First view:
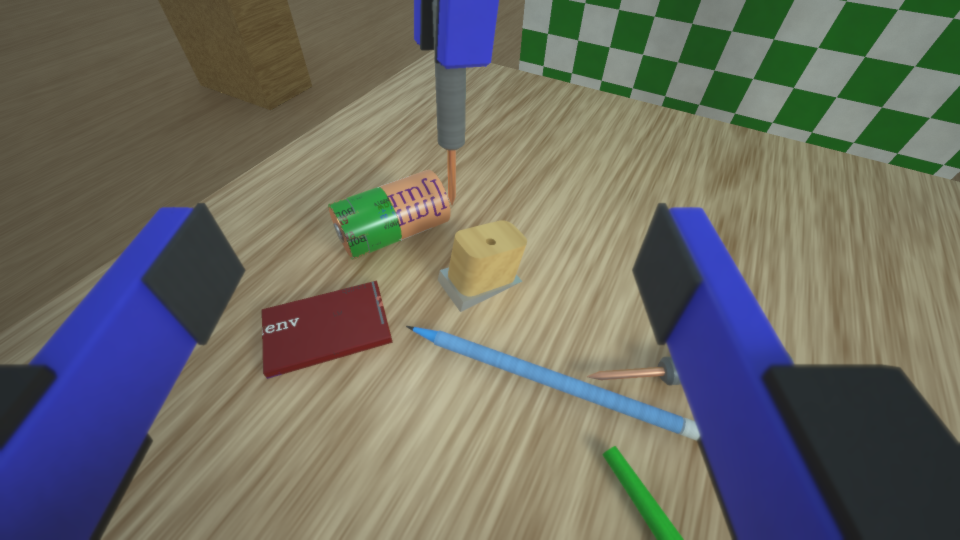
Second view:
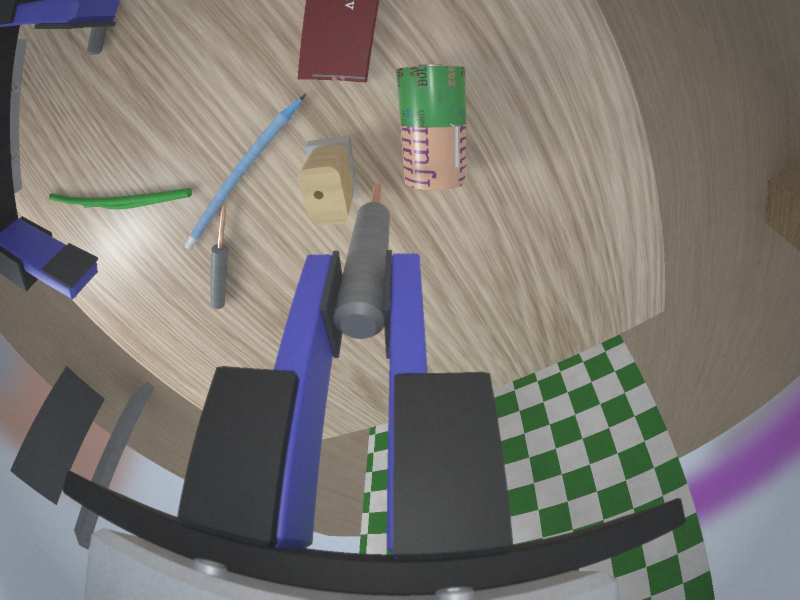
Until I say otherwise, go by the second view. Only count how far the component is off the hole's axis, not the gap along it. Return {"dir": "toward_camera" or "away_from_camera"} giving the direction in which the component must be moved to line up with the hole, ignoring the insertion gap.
{"dir": "away_from_camera"}
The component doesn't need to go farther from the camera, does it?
Yes, it does.
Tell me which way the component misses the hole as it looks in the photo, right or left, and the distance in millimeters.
Right, 28 millimeters
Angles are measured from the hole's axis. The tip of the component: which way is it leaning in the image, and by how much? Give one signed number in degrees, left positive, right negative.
-2°
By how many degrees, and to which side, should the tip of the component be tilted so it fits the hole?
2° to the left
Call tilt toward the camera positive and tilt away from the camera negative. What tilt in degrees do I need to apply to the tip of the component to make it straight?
+9°
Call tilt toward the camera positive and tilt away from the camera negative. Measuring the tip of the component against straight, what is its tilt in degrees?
-9°
